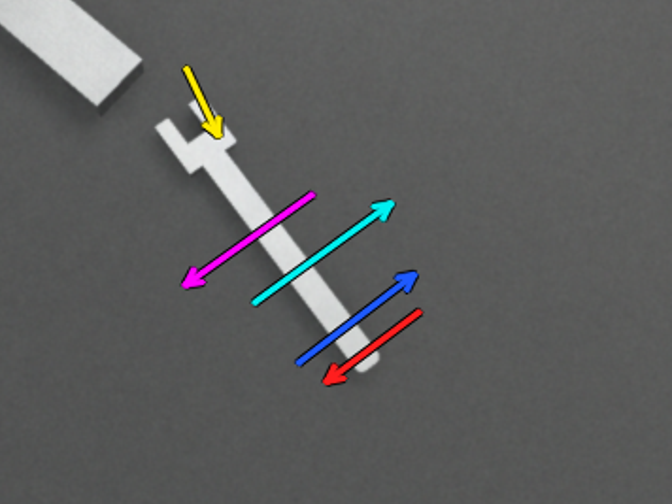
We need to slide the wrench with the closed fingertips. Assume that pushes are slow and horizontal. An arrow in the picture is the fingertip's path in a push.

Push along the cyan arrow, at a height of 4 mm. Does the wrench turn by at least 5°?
Yes.
